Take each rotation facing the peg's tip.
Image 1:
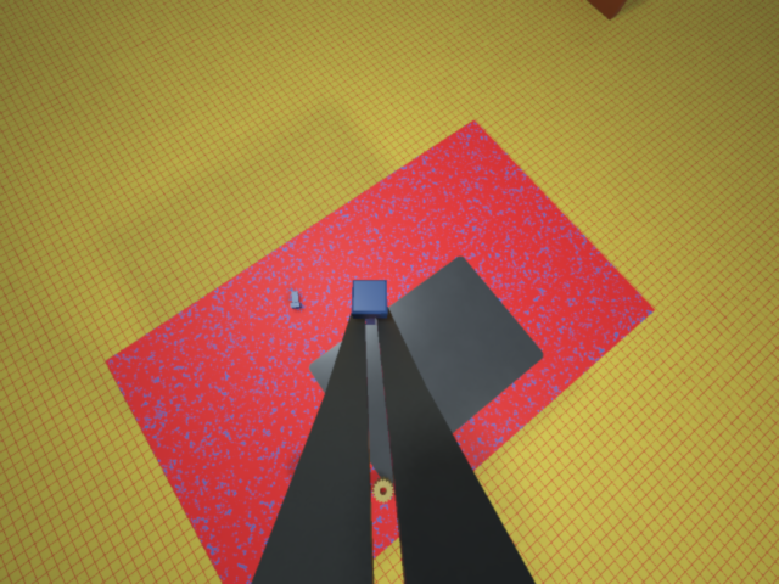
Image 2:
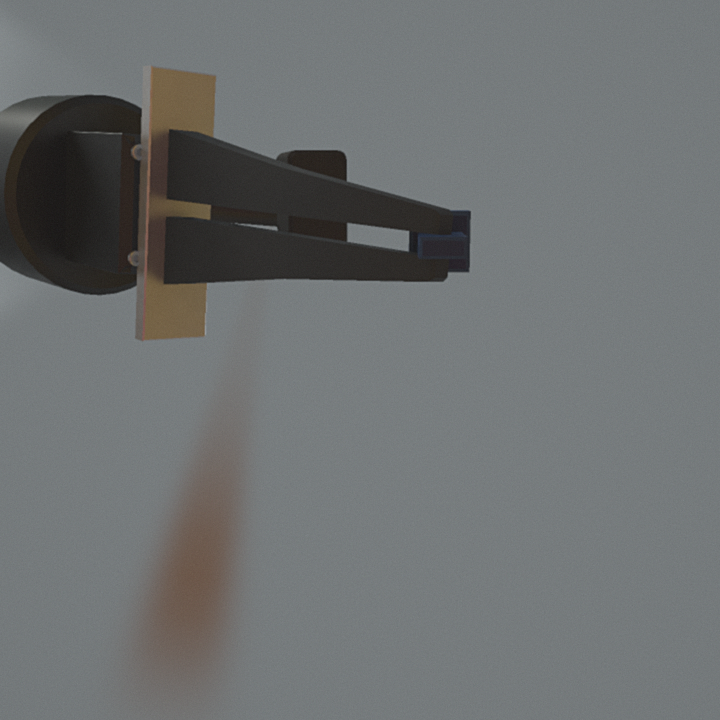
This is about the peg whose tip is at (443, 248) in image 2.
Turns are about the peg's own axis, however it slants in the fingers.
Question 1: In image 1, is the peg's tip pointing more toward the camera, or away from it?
away
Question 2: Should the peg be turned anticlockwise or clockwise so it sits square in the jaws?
clockwise
